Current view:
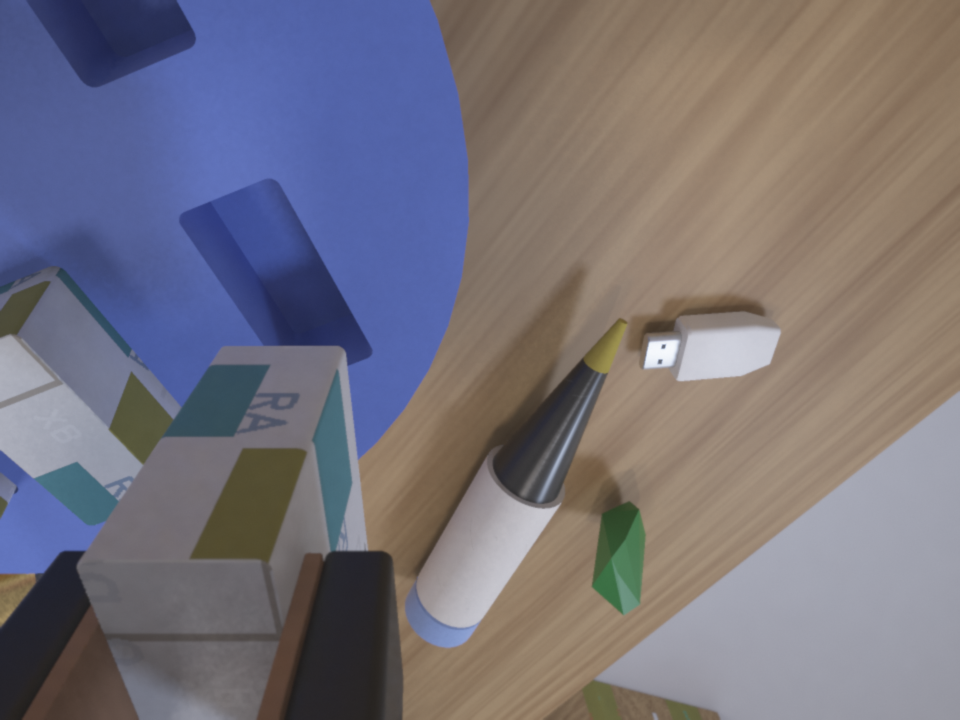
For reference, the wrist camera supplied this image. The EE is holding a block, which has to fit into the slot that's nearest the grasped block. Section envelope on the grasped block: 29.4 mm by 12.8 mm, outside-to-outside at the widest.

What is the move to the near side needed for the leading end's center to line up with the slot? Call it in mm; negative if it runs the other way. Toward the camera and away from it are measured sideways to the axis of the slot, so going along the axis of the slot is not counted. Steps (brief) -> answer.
Leading end at (300, 460), slot at (284, 292)
Gap along the axis ≈ 27.1 mm
Pushed straight in, it lands at (307, 326)
Its miss has a component of 32.2 px to the far side
Scale that way ≈ 6.08 px/mm
Offset = 32.2 / 6.08 = 5.3 mm
=> 5.3
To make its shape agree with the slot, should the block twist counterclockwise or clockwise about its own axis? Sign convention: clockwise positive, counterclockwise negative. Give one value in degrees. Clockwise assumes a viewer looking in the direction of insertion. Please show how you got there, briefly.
Across its leading end, its midline runs from (243, 460) to (358, 460)
Matched to the slot, that would run from (249, 475) to (353, 445)
So it's rolled about 19° clockwise
=> -19
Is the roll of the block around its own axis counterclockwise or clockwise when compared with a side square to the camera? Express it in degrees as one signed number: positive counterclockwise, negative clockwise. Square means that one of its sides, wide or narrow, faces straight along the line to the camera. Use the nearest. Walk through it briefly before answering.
Across its leading end, its midline runs from (243, 460) to (358, 460)
Square to the camera, that would run from (244, 443) to (355, 477)
So it's rolled about 22° counterclockwise
=> 22
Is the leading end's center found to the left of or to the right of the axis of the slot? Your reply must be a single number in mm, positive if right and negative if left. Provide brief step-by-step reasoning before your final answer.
Leading end at (300, 460), slot at (284, 292)
Gap along the axis ≈ 27.1 mm
Pushed straight in, it lands at (307, 326)
Its miss has a component of 25.9 px right
Scale that way ≈ 7.43 px/mm
Offset = 25.9 / 7.43 = 3.5 mm
=> 3.5
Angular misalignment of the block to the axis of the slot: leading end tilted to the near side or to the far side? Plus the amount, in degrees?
Far side, 4°
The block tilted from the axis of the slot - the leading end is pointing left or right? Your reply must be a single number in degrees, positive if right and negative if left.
11
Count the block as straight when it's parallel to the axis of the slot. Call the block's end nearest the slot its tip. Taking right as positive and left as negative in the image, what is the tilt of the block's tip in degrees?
11°
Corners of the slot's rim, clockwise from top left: (174, 215), (274, 175), (375, 355), (292, 387)
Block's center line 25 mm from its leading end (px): (230, 657)
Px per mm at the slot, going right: 7.6
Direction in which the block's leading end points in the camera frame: [0.00, -0.50, 0.86]
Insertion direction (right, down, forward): [-0.17, -0.59, 0.79]
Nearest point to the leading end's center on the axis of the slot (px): (270, 423)
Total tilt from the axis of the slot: 12°
